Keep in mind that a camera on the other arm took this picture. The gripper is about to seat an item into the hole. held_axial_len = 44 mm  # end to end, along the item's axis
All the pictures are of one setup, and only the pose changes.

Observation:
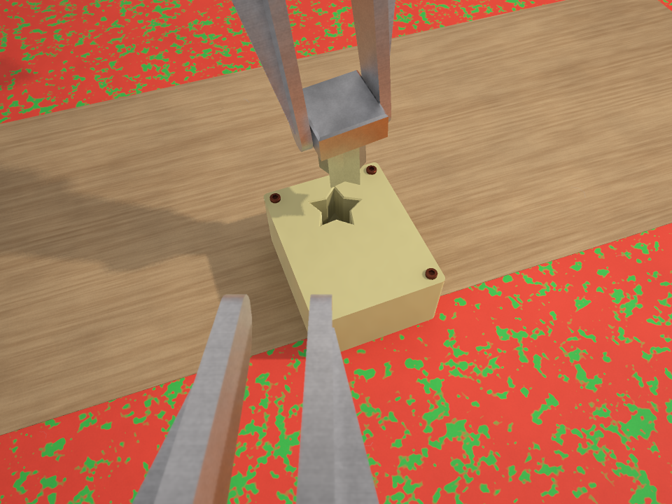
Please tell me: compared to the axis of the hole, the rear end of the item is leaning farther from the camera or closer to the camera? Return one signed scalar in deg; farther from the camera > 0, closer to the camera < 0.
-4
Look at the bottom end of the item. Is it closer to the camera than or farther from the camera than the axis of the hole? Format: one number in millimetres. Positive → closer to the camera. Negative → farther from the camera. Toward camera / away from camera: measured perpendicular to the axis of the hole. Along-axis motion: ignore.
-1.4
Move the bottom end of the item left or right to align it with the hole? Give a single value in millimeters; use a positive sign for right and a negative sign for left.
-4.2
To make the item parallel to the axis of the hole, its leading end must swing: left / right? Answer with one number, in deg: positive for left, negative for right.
2
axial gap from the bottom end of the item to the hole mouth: 25.4 mm

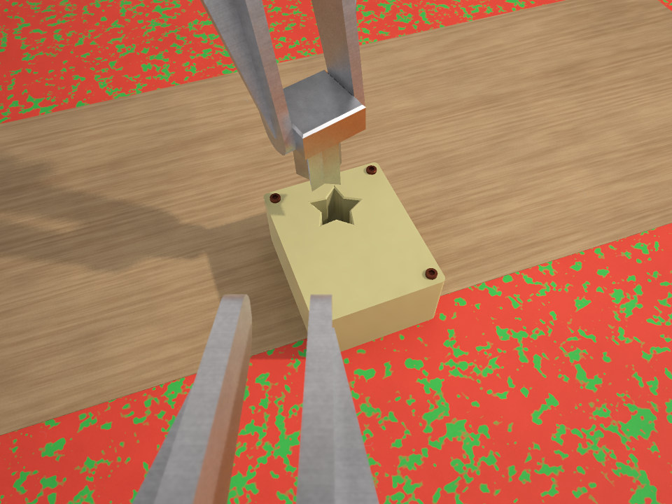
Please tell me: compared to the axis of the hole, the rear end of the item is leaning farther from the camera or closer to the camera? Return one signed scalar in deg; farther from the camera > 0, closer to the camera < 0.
0
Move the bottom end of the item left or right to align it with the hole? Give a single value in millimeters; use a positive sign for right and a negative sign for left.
6.5
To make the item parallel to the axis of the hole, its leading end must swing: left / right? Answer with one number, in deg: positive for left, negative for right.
2
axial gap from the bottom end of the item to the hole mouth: 25.1 mm

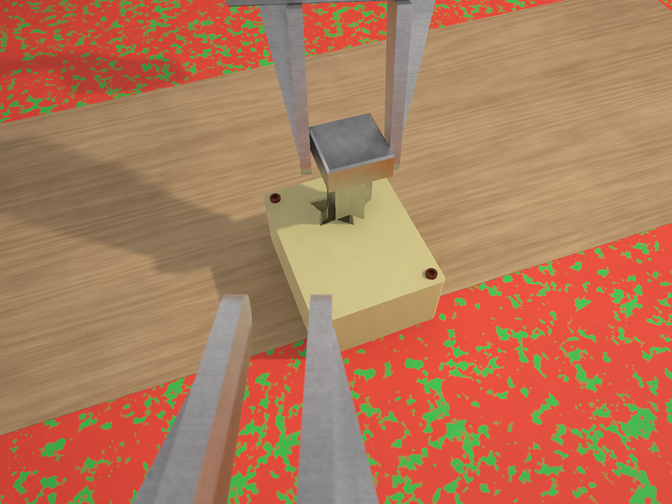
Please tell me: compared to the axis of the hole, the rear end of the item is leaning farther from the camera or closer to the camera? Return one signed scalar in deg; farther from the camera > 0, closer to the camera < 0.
0
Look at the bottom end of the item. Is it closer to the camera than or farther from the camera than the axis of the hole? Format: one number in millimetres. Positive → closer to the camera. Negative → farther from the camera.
2.3
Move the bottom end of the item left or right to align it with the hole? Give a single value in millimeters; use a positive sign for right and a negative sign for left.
-7.1
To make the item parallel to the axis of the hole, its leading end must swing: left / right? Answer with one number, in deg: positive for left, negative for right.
0
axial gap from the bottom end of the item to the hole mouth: 4.6 mm

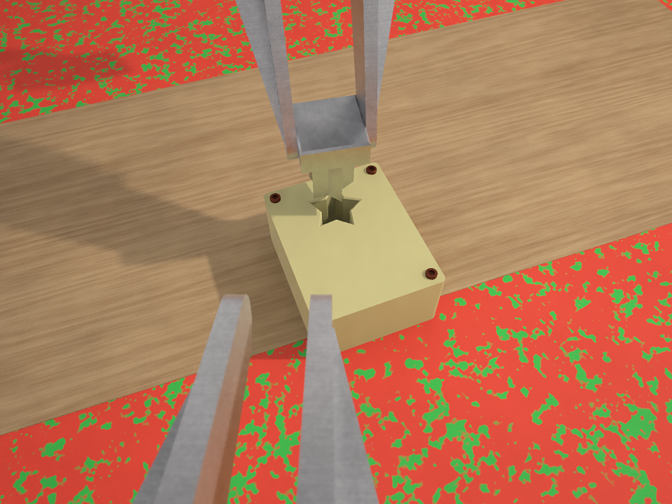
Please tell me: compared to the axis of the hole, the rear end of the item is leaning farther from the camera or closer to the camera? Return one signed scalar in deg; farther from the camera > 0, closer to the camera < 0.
-5
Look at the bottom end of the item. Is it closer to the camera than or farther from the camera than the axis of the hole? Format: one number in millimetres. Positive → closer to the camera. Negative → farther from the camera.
-4.0
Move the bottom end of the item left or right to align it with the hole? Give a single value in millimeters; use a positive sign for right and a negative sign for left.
2.3
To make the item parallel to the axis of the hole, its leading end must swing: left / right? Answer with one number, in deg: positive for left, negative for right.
-1
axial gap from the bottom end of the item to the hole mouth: 12.6 mm

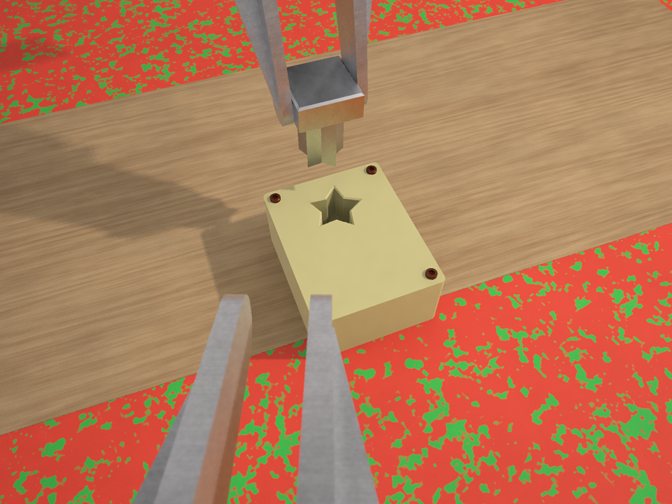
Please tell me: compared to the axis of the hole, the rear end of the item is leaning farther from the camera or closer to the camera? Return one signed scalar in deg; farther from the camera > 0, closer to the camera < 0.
0
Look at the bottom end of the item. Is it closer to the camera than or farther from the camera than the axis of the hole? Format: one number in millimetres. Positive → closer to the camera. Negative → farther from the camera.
-18.9
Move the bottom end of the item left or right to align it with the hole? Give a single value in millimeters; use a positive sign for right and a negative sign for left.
6.2
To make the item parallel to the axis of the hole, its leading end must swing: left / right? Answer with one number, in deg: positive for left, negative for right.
-1
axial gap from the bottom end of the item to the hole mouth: 19.8 mm

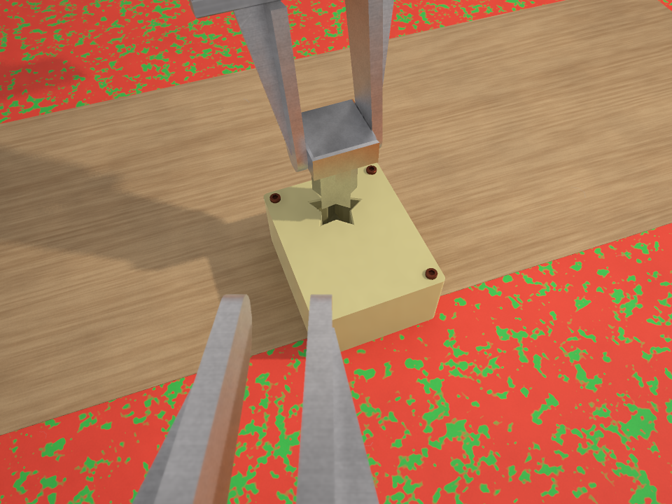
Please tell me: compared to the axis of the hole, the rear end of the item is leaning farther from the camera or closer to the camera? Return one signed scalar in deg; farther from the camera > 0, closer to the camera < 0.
0
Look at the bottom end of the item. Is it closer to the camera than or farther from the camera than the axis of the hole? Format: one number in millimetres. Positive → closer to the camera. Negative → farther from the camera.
0.0
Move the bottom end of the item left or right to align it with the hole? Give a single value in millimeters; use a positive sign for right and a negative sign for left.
0.0
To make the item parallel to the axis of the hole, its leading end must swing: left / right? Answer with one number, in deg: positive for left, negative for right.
0
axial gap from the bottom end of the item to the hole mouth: 10.3 mm

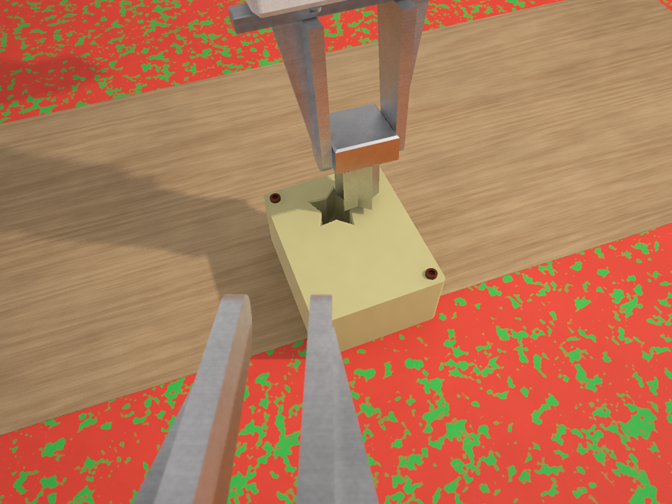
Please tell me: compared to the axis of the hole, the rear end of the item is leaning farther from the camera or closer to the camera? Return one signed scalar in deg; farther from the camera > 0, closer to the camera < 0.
8
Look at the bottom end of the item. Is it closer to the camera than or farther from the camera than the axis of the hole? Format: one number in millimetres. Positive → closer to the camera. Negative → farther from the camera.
-4.2
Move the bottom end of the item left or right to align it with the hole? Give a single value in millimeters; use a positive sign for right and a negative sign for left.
-11.4
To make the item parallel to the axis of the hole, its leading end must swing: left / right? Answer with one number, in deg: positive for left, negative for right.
2
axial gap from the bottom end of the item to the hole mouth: 2.4 mm

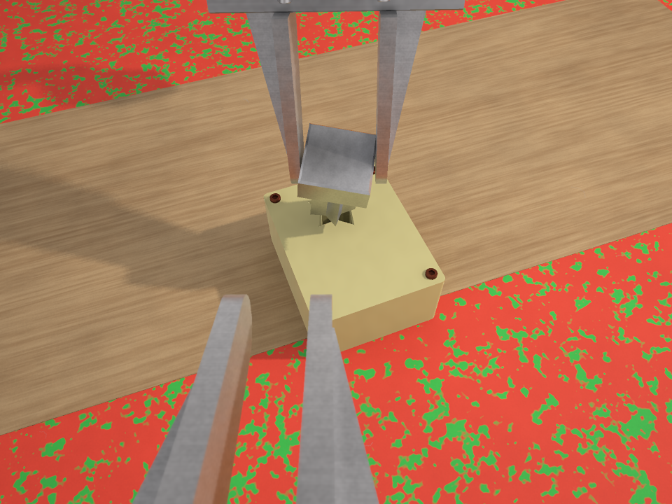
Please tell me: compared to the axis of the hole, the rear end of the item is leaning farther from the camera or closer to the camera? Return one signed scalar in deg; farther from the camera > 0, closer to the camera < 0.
-13
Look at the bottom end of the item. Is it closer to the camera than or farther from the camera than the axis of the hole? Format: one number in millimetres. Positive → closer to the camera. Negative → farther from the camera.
5.8
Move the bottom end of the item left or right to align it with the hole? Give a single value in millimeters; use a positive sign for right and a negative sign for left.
1.9
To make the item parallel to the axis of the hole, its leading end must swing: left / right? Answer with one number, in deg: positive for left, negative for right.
-5
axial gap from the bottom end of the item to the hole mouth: 8.7 mm
